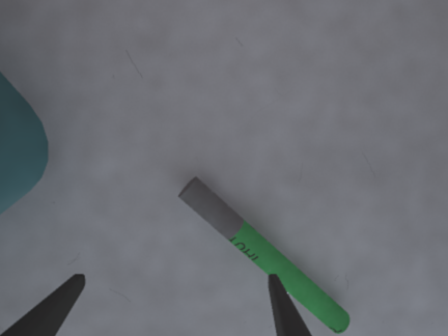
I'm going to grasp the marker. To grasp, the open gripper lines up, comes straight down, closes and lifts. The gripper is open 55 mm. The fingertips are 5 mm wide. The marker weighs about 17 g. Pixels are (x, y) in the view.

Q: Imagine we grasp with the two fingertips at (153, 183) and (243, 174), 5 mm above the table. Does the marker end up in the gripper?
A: No
